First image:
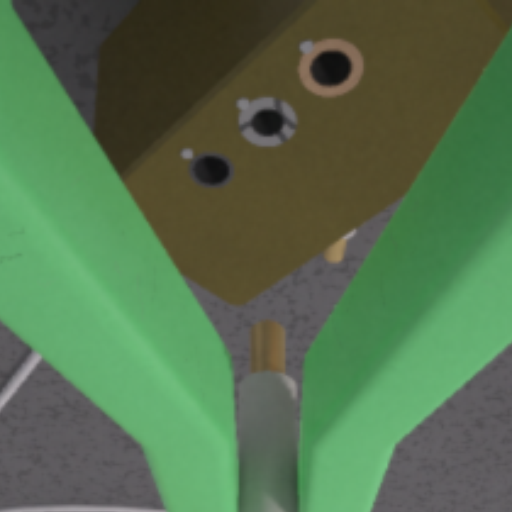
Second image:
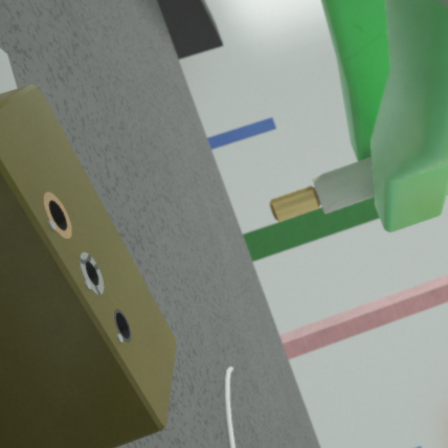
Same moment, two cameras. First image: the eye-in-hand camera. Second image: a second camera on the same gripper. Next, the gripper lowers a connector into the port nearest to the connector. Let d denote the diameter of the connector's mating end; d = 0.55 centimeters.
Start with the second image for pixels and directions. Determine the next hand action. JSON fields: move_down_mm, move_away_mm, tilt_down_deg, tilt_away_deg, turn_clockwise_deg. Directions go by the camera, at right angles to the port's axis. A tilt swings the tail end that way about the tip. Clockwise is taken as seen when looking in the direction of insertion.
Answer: {"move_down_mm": 0.3, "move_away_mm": 0.7, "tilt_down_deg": 1, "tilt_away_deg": 1, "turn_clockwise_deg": 0}
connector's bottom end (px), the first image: [267, 327]
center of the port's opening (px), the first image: [267, 122]
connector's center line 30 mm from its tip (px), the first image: [268, 499]
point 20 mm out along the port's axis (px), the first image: [267, 218]
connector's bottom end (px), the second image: [272, 211]
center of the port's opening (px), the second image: [92, 273]
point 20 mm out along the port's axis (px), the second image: [180, 244]
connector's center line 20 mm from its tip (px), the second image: [355, 182]
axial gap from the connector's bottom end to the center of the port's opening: 41.7 mm
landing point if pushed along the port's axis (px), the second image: [90, 272]
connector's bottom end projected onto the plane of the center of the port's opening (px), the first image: [267, 118]
